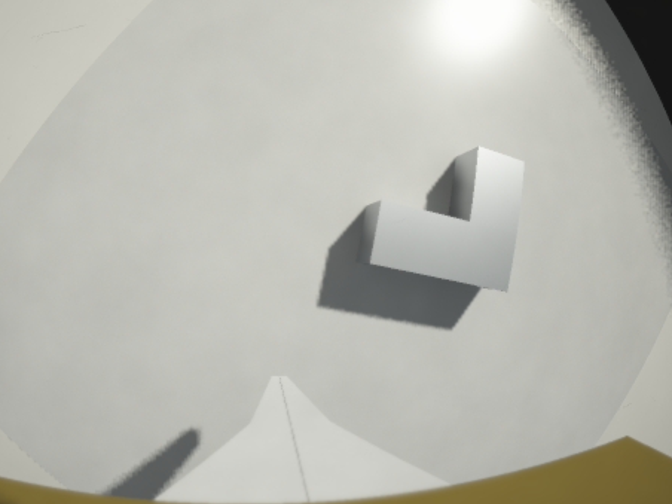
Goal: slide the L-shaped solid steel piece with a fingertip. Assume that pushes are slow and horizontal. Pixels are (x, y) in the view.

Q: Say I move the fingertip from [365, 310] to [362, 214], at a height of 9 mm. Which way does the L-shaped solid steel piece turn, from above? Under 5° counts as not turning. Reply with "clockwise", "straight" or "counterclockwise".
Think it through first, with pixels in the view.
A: In the view, it goes mostly up.
The center of mass is at [455, 229].
The push's line passes left of the center of mass.
Pushing up, left of the center of mass, turns it clockwise.
Answer: clockwise
